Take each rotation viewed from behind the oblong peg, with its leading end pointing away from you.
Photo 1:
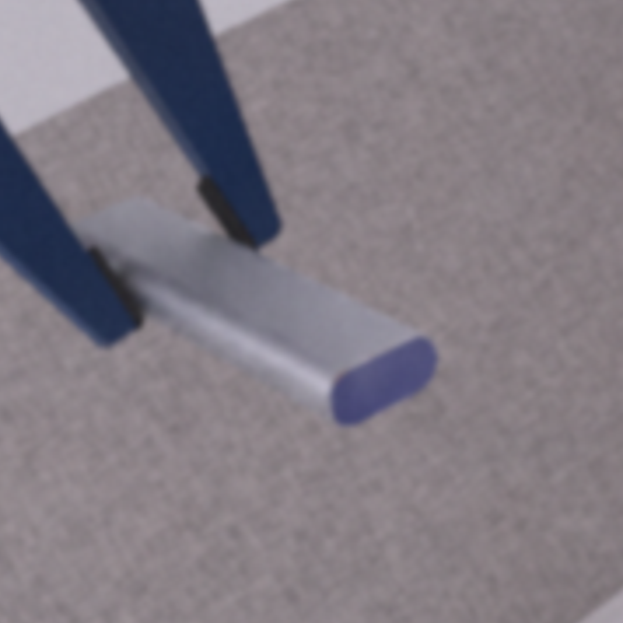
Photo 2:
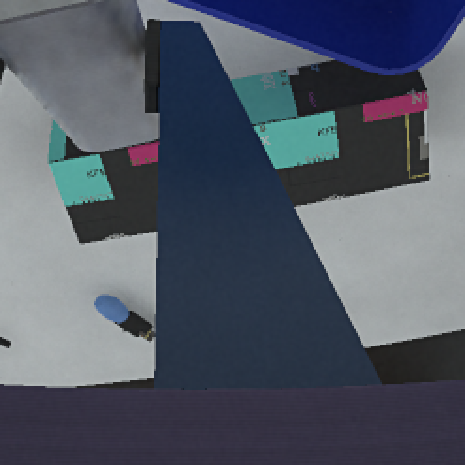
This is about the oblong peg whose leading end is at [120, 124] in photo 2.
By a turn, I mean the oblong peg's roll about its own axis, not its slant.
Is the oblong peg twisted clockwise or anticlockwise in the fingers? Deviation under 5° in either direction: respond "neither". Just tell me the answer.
Anticlockwise
